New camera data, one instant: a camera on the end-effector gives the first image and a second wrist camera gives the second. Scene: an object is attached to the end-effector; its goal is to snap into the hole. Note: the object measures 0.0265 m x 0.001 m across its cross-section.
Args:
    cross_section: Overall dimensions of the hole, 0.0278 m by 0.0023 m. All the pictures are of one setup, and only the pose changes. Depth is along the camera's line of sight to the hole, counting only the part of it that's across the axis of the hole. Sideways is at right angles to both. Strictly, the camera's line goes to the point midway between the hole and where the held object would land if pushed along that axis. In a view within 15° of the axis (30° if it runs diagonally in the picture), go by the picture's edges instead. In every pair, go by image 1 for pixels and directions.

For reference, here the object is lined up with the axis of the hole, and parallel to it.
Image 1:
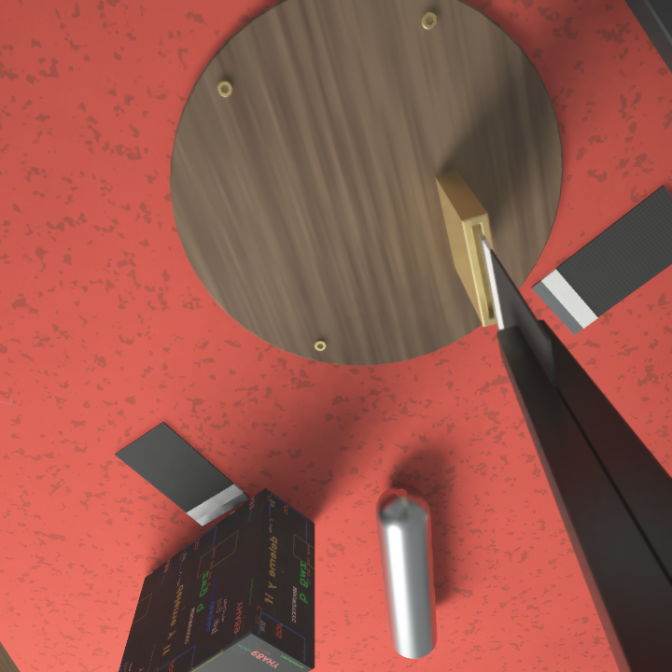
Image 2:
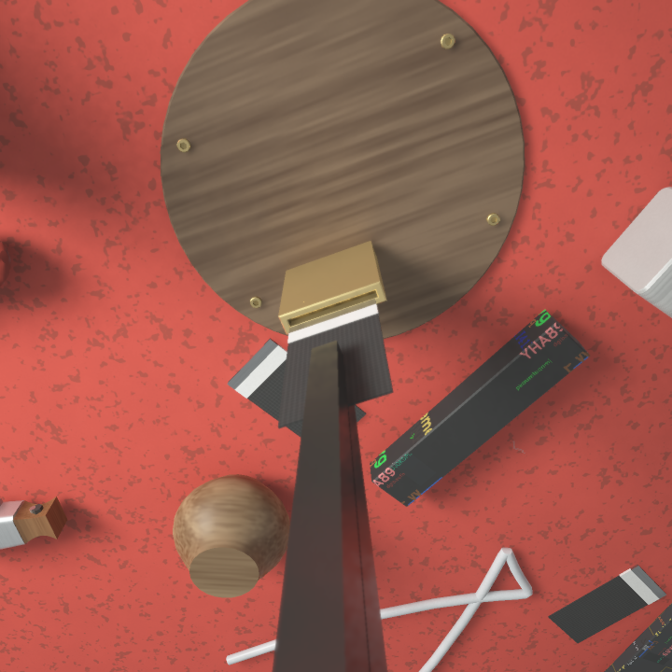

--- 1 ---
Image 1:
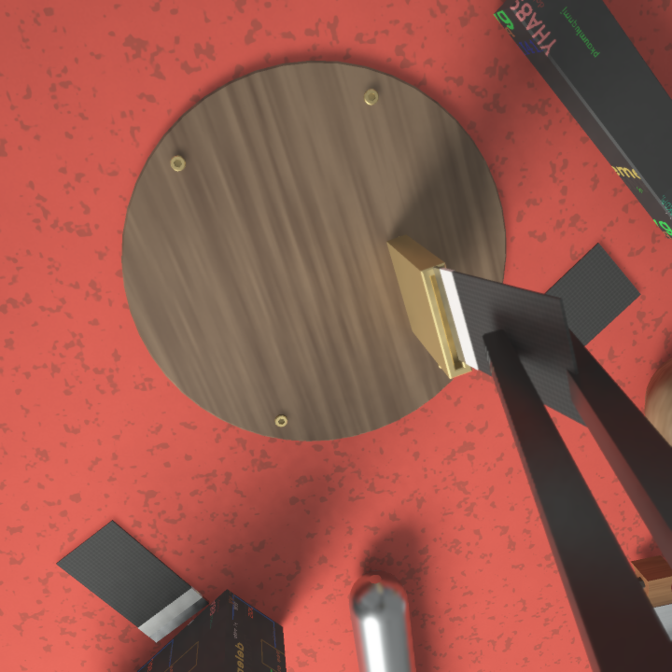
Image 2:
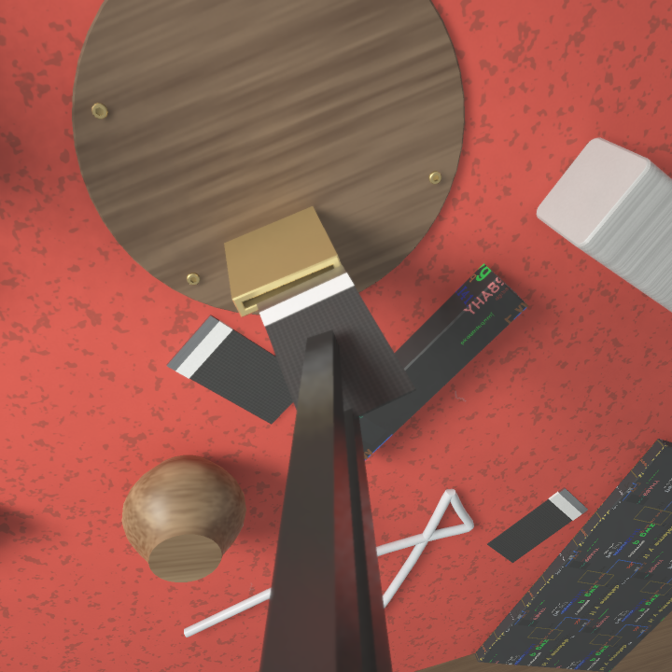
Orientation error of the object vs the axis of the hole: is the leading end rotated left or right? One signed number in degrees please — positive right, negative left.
-9
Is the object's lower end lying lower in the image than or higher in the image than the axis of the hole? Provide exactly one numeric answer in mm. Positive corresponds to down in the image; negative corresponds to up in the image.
-2.9
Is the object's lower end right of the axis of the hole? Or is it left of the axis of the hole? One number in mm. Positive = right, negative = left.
-0.6
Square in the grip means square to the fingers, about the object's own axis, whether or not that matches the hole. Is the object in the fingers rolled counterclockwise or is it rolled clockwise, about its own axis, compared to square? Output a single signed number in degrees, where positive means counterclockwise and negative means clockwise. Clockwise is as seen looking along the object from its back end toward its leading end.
+2
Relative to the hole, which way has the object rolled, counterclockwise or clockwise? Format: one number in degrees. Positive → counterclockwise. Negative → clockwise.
0

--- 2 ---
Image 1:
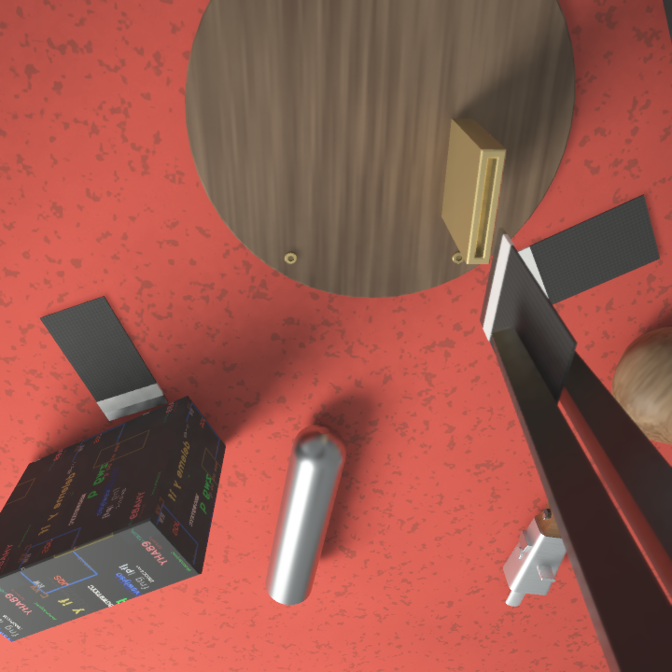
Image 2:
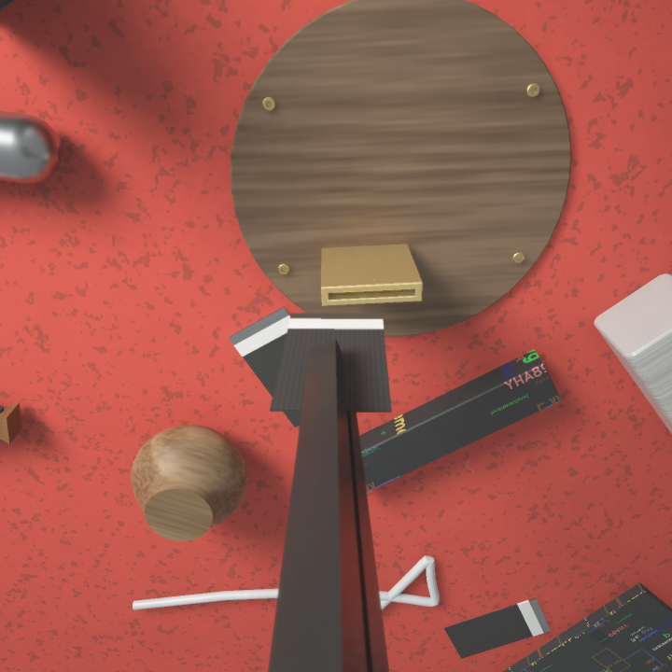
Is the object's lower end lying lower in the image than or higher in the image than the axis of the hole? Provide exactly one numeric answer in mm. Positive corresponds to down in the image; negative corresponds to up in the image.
+11.4
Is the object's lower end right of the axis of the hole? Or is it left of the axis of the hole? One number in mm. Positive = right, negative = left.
-1.6
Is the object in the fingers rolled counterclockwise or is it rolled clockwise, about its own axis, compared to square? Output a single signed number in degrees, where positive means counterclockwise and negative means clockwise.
-20
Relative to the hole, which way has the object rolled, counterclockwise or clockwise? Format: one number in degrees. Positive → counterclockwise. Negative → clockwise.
-2
